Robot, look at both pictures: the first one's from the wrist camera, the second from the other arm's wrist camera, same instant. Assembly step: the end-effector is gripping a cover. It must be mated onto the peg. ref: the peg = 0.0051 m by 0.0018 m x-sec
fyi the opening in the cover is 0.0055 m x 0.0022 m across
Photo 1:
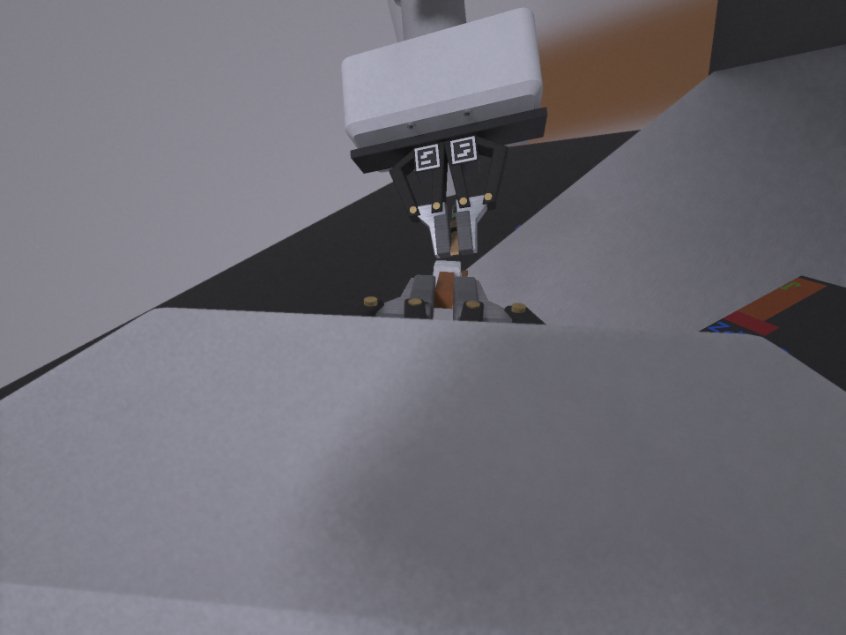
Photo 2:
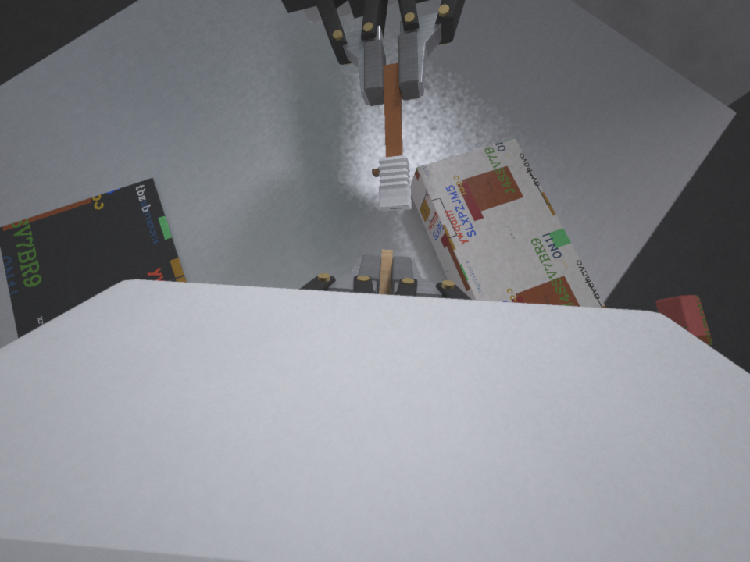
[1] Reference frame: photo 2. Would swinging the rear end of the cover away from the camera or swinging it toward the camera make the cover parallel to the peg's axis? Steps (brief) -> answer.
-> Leading end at [395, 208]
50 mm back along its center line: [393, 101]
If it were straight, that would be at [400, 121]
The difference has a component of 23.6 px toward the camera
At about 1.56 px/mm, that's 23.6 / 1.56 = 15.1 mm
Its rear end leans asin(15.1 / 50) = 18° that way, so its leading end points away from the camera
Final answer: away
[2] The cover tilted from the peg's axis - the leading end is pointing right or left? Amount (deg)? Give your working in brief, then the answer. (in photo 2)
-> Leading end at [395, 208]
50 mm back along its center line: [393, 101]
If it were straight, that would be at [400, 121]
The difference has a component of 8.4 px left
At about 2.02 px/mm, that's 8.4 / 2.02 = 4.2 mm
Its rear end leans asin(4.2 / 50) = 5° that way, so its leading end points right
Final answer: right, 5°
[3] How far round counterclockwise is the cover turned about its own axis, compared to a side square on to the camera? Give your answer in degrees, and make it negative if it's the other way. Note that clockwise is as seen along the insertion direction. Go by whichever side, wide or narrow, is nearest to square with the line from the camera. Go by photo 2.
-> -9
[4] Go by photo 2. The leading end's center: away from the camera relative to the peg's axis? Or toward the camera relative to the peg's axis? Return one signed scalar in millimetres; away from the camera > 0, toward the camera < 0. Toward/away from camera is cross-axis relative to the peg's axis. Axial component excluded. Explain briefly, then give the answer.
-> Photo 2: leading end at [395, 208], peg at [387, 250]
Photo 1: leading end at [447, 270], peg at [454, 253]
Let g be the gap along the axis, d the offset away from photo 2's camera, and s the offset to the right in photo 2
s ≈ 2.8 mm
In photo 2 it looks 20.2 mm out along the axis: 0.94 g - 0.34 d = 20.2
In photo 1 it looks 9.5 mm out along the axis: 0.43 g + 0.87 d + 0.22 s = 9.5
Solving: g = 21.4 mm, d = -0.3 mm
Final answer: -0.3
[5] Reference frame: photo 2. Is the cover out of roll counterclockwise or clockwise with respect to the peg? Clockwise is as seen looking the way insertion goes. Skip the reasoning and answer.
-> clockwise
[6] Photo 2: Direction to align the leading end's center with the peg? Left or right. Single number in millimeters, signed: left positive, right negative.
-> 2.8
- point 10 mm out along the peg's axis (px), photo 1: [453, 261]
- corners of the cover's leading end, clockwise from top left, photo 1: [435, 260], [460, 261], [459, 280], [434, 279]
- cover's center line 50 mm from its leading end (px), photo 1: [444, 291]
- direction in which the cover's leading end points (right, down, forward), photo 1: [0.09, -0.30, 0.95]
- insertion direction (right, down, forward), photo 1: [0.12, -0.58, 0.80]
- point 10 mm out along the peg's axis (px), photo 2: [388, 230]
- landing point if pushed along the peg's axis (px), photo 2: [393, 250]
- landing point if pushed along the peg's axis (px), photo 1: [449, 253]
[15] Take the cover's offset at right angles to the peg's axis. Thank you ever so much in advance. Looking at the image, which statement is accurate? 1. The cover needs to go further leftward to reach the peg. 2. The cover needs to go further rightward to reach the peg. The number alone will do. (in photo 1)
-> 2
